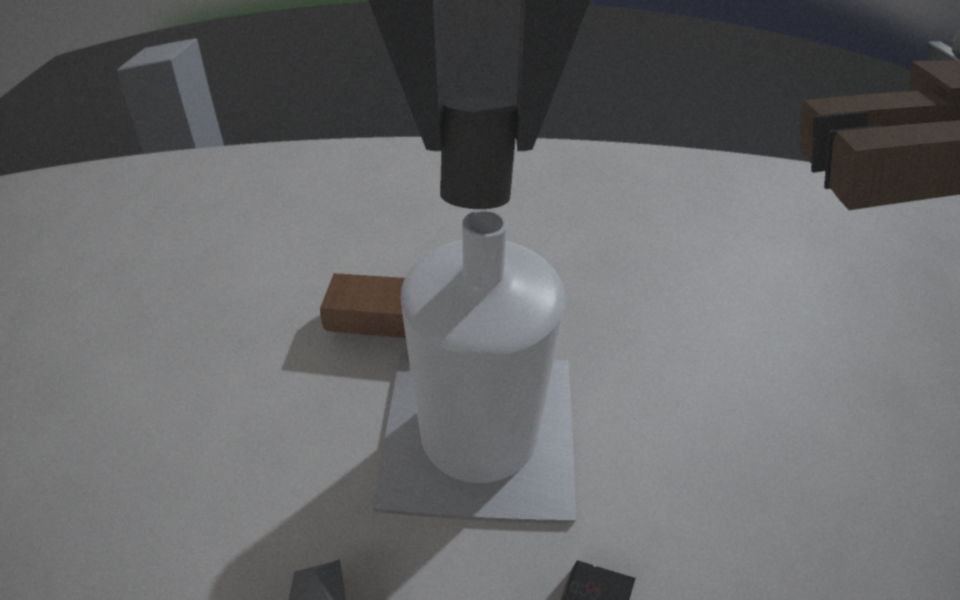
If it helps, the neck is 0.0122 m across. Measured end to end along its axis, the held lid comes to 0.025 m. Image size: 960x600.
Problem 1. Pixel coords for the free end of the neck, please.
[484, 222]
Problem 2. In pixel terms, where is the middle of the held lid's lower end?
[475, 196]
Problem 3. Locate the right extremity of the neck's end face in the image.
[507, 222]
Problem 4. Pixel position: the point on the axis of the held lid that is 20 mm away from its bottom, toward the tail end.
[479, 122]
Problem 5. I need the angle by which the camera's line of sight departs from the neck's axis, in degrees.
52 deg
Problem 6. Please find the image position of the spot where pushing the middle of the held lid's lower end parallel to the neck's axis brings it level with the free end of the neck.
[474, 218]
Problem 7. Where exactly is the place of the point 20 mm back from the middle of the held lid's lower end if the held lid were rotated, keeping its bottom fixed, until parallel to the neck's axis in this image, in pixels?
[475, 129]
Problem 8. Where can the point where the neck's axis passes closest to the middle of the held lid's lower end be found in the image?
[485, 200]
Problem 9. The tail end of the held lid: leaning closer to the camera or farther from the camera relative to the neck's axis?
farther
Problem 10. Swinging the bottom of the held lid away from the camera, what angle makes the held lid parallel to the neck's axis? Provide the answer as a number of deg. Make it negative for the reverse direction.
+14
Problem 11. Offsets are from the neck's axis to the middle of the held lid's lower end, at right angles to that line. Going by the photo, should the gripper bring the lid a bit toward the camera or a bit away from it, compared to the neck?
A bit toward the camera, 1.8 mm.
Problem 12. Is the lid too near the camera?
No
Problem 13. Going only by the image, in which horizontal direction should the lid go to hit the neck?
Rightward
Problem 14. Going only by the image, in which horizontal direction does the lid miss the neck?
Leftward
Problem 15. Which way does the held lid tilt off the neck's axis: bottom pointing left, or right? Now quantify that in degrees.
left, 3 deg
